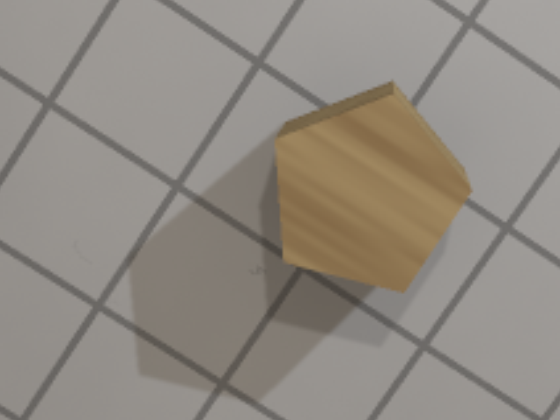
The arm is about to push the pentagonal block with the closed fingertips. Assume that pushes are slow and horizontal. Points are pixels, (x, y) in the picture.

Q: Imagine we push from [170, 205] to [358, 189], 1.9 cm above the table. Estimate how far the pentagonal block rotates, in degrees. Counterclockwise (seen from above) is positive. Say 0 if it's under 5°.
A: 0
